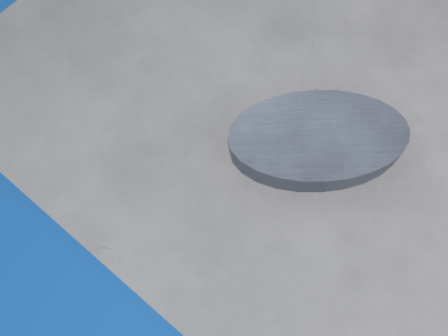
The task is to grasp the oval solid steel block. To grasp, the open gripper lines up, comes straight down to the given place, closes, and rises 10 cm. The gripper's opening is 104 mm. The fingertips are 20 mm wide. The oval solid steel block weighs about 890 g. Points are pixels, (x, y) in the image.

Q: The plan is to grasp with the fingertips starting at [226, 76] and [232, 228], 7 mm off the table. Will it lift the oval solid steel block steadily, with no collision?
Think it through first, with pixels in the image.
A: Way in: clear.
The fingers overlap it by 14 mm from their tips.
They meet a corner or a slope.
That's too steep for friction to hold.
Answer: No.
